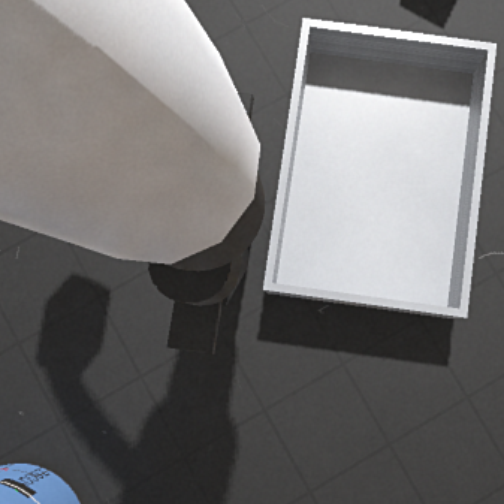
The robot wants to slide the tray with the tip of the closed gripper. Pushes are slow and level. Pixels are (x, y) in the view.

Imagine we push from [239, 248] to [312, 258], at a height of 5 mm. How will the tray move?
It slides, and turns counterclockwise by about 15° (seen from above).
